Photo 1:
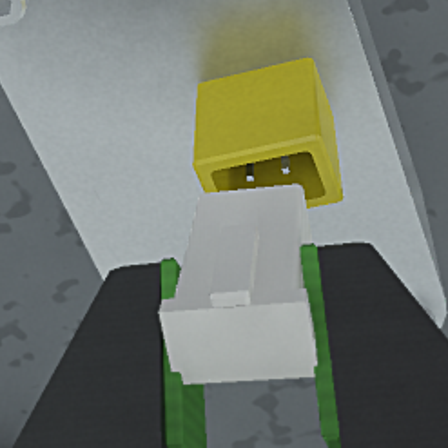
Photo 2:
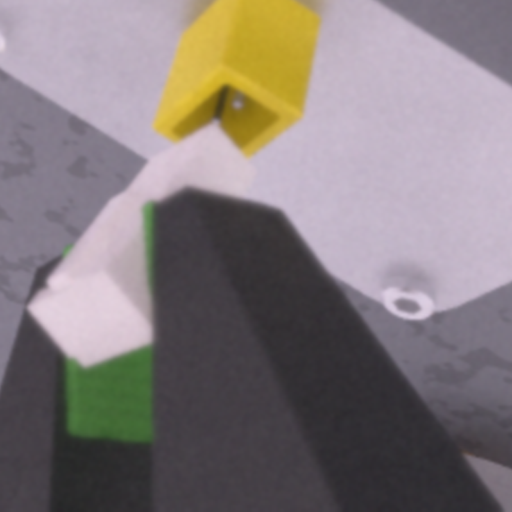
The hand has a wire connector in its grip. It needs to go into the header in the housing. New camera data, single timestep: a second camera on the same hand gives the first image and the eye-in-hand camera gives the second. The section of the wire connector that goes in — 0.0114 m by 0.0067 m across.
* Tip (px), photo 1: (254, 215)
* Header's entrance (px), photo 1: (268, 183)
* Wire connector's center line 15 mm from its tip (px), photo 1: (244, 295)
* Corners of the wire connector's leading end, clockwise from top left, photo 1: (197, 192), (302, 182), (312, 239), (208, 248)
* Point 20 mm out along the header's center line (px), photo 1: (273, 333)
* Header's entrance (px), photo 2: (223, 124)
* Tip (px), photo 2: (203, 165)
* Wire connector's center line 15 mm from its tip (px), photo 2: (131, 264)
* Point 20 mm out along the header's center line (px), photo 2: (179, 293)
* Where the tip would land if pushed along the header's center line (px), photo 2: (212, 128)
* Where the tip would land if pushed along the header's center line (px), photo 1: (254, 184)
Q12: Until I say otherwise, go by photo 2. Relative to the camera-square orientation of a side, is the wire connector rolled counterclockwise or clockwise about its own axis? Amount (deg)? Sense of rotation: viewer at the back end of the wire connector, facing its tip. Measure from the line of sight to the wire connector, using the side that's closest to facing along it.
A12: 17° clockwise
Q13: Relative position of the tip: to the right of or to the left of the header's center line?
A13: Left
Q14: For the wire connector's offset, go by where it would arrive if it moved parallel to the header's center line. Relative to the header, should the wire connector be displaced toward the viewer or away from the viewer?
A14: Toward the viewer
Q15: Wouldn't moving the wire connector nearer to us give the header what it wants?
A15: Yes
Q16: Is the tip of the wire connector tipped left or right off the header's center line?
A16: Right
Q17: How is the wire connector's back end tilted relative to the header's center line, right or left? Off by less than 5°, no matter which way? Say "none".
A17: Left
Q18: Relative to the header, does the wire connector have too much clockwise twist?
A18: Yes.
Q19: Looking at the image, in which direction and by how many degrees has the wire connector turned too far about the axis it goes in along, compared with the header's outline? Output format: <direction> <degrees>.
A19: clockwise 7
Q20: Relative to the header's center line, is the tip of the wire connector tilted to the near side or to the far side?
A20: Far side
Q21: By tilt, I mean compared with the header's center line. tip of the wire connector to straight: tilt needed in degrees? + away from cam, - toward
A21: -7°
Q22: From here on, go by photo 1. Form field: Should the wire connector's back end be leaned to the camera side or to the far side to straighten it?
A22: The back end should be leaned 16° to the far side.
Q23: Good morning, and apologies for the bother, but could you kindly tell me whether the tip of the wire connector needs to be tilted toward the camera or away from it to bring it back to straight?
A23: Toward
